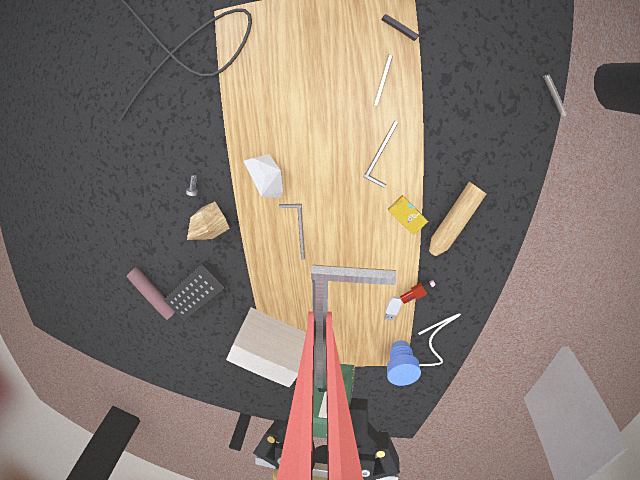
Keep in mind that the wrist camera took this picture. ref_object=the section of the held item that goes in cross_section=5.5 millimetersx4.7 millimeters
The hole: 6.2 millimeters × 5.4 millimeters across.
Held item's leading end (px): (320, 384)
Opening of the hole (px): (322, 388)
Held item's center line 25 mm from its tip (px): (320, 356)
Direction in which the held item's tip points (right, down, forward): [0.00, 0.84, 0.54]
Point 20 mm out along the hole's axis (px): (321, 362)
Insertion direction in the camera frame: [0.04, 0.93, 0.37]
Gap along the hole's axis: 11 mm
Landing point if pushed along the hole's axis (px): (320, 397)
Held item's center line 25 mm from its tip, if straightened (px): (317, 348)
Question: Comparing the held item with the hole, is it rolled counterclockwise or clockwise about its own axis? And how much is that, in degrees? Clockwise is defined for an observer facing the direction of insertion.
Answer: Unclear from this view: probably between 5° clockwise and 27° counterclockwise. A closer look or another angle would help.
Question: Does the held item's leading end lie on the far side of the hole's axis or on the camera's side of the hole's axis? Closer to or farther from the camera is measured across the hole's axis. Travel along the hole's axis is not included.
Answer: Camera's side
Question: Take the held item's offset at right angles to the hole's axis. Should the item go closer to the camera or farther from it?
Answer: Farther
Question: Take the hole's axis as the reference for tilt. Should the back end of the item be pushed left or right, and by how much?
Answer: Left, 2°
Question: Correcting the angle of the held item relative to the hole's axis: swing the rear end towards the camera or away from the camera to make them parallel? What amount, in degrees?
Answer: 11° away
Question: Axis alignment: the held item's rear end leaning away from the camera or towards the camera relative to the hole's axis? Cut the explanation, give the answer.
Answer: Towards
